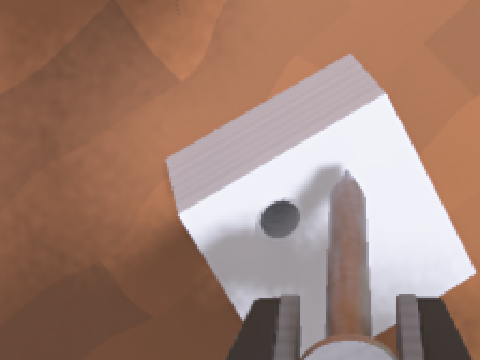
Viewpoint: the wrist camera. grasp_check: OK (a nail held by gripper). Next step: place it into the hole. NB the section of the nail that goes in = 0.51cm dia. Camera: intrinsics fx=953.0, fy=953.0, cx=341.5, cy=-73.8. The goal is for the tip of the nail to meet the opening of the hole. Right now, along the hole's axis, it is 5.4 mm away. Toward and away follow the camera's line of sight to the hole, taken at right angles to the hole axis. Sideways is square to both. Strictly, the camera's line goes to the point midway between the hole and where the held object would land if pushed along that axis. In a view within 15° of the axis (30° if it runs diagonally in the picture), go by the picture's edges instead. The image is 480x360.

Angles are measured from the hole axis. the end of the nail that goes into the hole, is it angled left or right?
right
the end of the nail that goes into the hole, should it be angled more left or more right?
left
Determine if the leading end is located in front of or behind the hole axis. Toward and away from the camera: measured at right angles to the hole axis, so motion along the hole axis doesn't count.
in front
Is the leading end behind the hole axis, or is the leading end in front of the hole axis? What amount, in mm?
in front, 5.0 mm
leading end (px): (347,172)
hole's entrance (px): (281,222)
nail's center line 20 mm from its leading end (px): (347,251)
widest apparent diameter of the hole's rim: 41 px
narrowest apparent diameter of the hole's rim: 36 px
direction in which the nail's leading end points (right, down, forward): [0.00, -0.24, 0.97]
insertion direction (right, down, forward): [-0.27, -0.19, 0.94]
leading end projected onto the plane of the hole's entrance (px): (337,156)
